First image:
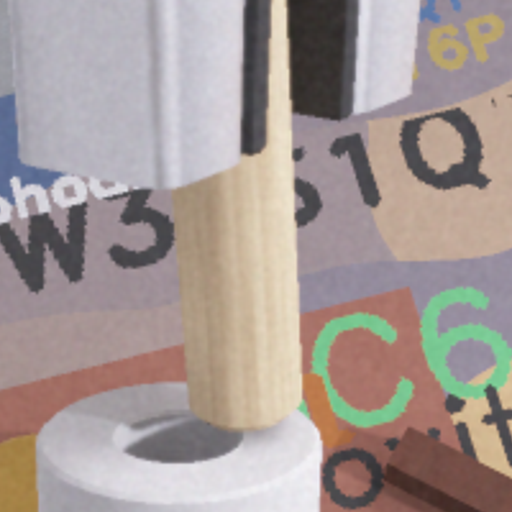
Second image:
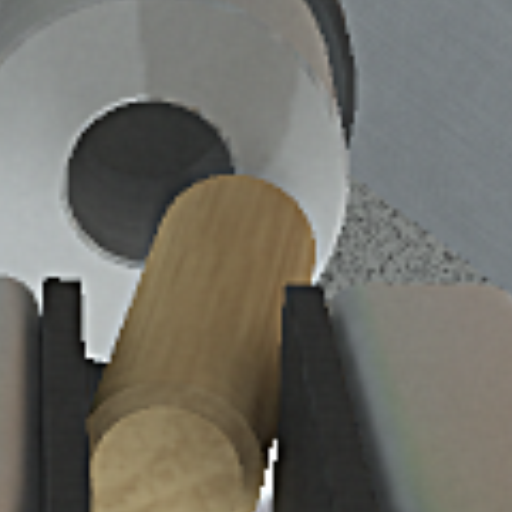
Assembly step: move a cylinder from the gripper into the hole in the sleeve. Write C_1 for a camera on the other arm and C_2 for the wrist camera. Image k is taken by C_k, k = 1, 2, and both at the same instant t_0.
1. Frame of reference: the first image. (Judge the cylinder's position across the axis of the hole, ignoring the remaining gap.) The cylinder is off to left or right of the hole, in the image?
Right

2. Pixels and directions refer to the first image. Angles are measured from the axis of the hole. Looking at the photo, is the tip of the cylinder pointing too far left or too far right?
It's pointing too far right.

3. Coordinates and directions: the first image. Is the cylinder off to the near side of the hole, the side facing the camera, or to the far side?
far

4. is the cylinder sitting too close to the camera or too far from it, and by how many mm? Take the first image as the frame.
too far from the camera, 2 mm

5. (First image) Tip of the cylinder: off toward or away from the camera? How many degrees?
Away, 6.1°

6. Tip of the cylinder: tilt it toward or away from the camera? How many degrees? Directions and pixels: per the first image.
Toward, 6.1°

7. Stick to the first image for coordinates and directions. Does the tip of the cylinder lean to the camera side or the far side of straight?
It leans to the far side, by 6.1°.
